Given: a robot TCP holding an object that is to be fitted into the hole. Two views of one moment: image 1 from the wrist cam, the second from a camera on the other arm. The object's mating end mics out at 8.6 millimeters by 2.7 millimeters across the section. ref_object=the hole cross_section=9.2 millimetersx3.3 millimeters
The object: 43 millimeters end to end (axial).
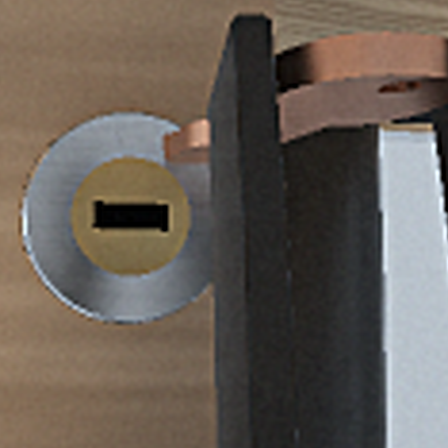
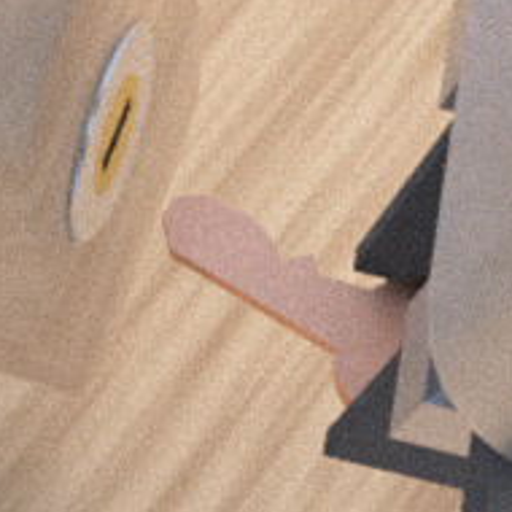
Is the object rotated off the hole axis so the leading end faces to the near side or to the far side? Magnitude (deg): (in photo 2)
Far side, 3.5°
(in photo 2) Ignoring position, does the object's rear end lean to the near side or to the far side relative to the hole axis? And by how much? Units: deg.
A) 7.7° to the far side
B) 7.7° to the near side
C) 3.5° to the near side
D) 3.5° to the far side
C
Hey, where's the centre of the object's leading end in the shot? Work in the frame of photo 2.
x=168, y=210
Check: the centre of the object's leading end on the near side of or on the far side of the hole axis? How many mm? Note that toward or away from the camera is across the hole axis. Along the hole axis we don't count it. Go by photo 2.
Far side, 4.5 mm
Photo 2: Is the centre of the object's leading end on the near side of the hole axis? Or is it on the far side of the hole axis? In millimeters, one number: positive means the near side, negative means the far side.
-4.5
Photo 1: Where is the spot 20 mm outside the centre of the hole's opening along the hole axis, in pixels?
x=173, y=200
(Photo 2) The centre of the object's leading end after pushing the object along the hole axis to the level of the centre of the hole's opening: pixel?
x=107, y=192
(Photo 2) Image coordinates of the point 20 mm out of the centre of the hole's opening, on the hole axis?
x=284, y=183
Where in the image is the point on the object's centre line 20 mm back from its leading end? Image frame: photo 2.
x=316, y=299
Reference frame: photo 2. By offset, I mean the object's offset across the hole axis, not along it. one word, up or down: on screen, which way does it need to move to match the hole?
up
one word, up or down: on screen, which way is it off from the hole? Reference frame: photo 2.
down
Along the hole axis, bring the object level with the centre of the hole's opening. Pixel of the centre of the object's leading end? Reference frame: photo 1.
x=165, y=161
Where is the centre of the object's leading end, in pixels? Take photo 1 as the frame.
x=180, y=153
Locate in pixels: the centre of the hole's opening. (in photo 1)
x=131, y=216
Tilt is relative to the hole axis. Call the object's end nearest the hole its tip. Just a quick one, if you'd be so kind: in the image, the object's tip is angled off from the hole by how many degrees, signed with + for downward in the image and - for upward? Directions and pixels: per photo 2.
-14.0°
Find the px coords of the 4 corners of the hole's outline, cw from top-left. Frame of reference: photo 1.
x=93, y=201, x=168, y=204, x=168, y=230, x=92, y=228
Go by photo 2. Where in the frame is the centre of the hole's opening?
x=116, y=134
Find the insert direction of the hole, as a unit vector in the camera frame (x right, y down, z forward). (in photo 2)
[-0.95, -0.28, 0.14]
